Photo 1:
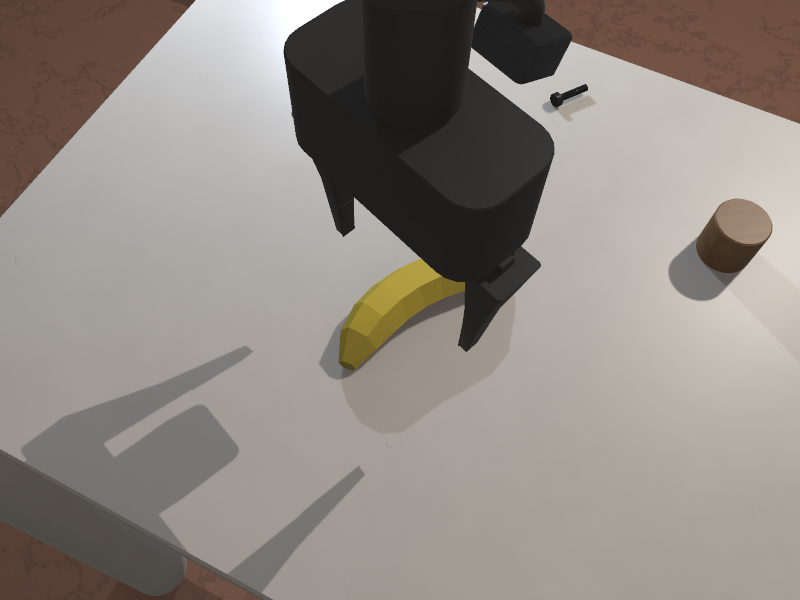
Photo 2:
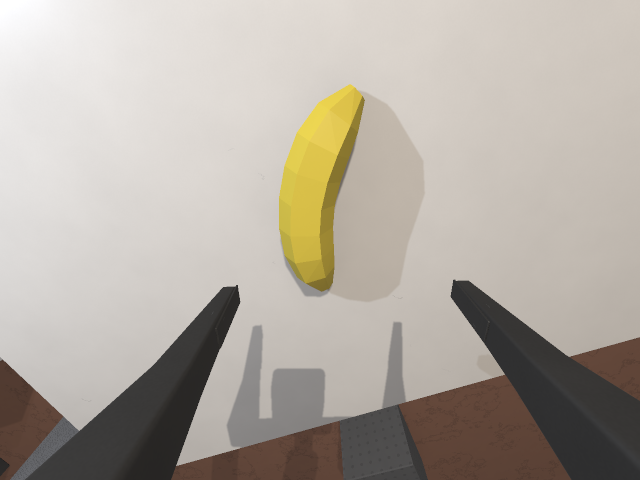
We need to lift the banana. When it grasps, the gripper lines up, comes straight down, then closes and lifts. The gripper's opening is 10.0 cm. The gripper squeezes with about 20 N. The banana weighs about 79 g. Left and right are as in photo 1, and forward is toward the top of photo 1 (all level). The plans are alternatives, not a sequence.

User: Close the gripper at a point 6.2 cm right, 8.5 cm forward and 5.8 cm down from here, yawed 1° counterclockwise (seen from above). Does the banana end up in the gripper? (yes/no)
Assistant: no

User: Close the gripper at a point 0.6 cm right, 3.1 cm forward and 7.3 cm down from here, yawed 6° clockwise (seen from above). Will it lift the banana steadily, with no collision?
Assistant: Yes.

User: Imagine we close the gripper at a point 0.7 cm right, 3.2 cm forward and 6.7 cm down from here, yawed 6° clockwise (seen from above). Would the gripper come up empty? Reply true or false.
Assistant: false
